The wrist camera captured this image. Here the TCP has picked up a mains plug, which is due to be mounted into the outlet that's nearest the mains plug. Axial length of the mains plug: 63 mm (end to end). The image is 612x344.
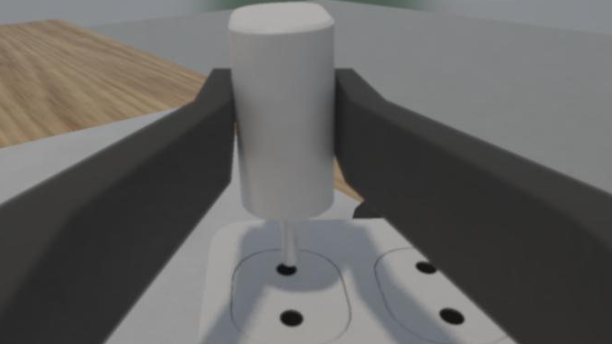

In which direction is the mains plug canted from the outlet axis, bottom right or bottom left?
Right
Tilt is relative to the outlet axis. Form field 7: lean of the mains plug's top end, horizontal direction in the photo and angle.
Left, 2°
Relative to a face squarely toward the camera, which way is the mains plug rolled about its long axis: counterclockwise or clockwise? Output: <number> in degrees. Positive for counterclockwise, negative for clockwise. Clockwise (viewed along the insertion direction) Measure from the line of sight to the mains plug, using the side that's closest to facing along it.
3
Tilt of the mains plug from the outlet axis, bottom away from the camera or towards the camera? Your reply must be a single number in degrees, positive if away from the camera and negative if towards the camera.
1
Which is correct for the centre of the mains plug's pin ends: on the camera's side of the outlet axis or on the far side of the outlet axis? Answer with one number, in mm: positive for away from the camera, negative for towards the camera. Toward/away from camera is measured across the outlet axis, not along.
9.2
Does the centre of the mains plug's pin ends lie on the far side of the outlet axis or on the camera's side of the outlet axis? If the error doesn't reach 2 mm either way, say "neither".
Far side
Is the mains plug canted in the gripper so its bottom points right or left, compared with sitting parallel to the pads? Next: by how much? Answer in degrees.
Right, 3 deg
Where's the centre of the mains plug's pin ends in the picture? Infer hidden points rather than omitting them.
(287, 240)
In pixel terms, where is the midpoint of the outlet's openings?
(288, 292)
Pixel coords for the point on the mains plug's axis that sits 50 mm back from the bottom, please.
(281, 66)
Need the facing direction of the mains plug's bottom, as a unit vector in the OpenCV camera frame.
[0.06, 0.94, 0.35]
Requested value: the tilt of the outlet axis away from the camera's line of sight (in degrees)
50 deg
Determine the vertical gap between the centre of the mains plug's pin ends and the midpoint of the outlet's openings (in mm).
9.9 mm
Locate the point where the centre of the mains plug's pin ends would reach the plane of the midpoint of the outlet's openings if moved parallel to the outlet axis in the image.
(287, 269)
